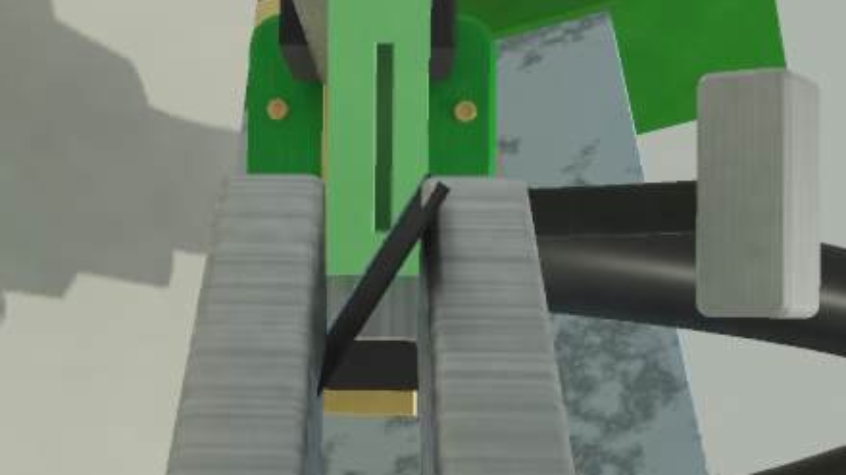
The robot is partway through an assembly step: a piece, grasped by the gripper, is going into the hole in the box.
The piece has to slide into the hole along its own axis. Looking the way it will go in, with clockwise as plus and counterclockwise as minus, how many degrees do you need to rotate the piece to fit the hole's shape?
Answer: -32°
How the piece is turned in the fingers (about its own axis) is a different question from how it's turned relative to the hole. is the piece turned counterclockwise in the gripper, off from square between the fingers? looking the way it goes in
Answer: no
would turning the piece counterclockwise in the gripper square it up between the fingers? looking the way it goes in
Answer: yes
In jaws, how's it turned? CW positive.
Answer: +32°
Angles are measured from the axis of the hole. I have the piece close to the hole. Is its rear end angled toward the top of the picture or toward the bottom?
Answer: Top
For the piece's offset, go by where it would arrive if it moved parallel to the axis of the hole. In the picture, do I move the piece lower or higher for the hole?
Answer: Move it higher in the picture.
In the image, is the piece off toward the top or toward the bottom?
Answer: Bottom
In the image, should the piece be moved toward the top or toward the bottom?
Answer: Top
